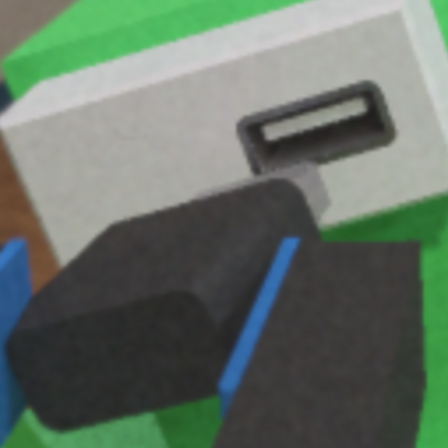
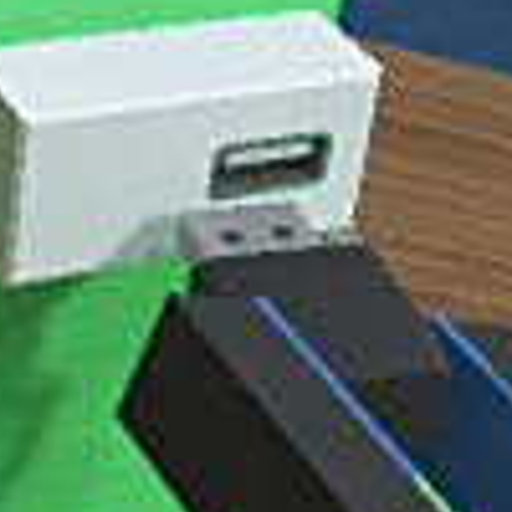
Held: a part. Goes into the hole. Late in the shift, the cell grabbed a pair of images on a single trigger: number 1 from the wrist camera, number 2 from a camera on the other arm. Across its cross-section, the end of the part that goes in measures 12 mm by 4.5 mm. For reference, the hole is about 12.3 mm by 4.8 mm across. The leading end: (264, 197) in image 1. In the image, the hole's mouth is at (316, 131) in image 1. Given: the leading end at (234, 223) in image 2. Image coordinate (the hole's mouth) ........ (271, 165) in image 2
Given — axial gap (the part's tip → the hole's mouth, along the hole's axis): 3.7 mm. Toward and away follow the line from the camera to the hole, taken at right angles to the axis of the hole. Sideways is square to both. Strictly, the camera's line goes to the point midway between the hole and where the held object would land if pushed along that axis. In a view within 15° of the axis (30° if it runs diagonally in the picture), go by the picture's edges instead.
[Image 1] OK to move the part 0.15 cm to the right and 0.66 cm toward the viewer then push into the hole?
Not yet. Tilt the part's rear end 7 degrees to the right and 6 degrees toward the viewer, pivoting on its leading end. Then make that move, and guide it straight in.

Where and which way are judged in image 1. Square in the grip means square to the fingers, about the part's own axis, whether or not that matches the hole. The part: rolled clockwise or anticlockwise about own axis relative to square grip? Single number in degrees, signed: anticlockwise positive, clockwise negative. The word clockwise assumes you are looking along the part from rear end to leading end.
+19
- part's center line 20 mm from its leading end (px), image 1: (182, 291)
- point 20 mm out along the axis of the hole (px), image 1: (279, 207)
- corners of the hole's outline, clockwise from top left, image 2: (220, 152), (327, 136), (319, 178), (214, 194)
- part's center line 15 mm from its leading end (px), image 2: (289, 308)
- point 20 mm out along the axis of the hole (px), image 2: (376, 272)
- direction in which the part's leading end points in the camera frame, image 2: [-0.24, -0.51, 0.82]
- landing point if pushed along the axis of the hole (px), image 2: (216, 204)
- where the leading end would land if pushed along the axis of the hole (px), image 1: (271, 183)

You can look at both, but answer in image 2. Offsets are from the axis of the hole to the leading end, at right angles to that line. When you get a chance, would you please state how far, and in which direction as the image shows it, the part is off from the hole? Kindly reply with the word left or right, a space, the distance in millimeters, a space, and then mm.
left 6.6 mm
